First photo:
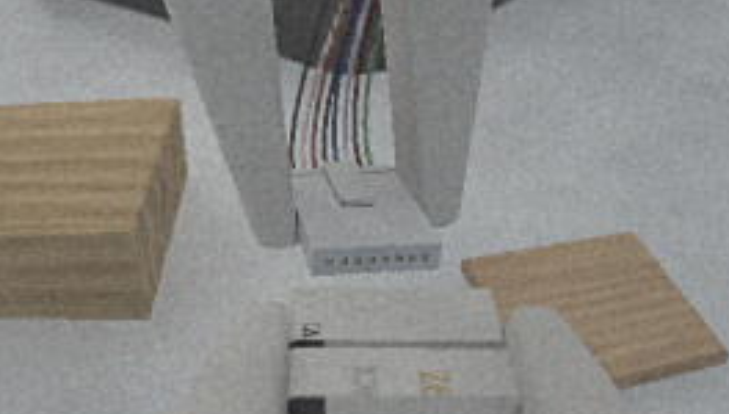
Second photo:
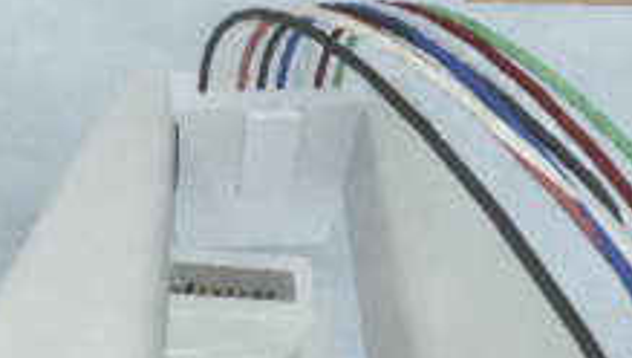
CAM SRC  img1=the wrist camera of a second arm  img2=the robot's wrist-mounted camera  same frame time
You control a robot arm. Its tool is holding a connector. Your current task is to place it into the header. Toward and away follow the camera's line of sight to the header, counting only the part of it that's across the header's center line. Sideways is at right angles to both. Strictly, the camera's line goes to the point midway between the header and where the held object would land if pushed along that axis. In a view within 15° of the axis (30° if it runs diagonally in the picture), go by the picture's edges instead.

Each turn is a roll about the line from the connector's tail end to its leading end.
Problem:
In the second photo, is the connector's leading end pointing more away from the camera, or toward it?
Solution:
Away

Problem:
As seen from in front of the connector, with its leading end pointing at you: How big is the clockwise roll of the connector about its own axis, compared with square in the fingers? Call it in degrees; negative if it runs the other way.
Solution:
5
